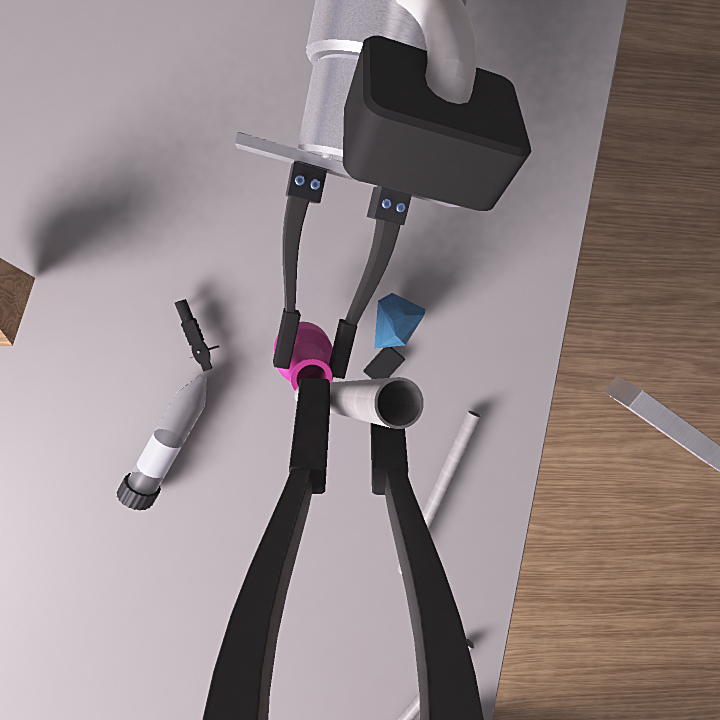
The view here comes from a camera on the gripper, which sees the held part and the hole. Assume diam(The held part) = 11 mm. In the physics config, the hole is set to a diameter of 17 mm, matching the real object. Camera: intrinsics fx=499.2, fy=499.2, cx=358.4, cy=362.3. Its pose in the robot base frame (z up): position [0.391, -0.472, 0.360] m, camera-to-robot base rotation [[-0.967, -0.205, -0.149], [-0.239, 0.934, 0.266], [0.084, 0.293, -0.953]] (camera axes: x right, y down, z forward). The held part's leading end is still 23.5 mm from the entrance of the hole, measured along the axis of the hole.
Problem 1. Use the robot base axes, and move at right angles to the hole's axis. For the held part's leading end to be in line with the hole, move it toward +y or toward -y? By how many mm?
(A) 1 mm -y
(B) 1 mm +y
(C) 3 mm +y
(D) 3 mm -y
A

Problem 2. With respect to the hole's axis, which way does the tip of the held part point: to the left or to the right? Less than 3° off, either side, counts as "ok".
left

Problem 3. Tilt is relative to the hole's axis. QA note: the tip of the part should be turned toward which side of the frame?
Right

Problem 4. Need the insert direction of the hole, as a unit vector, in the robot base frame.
[0.11, 0.01, -0.99]

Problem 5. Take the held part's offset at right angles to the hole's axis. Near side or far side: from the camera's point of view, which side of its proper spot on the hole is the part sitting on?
Near side

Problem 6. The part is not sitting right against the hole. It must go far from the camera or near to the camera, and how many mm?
Far from the camera, by 1 mm.

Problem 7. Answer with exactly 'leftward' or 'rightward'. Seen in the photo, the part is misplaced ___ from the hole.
leftward

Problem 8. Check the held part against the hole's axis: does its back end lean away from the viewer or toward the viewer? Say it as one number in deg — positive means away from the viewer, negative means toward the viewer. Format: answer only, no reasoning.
-20

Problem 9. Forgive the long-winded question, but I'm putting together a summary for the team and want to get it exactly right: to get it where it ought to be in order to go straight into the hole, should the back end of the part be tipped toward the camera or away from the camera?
Away

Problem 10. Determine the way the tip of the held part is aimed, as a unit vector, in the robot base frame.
[0.07, 0.36, -0.93]

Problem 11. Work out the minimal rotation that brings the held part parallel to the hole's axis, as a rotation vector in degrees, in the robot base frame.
[-21, -2, -2]

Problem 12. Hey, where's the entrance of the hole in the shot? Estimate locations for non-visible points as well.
(311, 378)

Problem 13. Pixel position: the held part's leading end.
(305, 395)

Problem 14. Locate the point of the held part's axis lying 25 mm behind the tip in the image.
(312, 395)

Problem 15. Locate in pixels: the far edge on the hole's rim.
(315, 392)

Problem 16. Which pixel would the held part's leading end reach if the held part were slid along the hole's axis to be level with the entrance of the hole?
(301, 379)
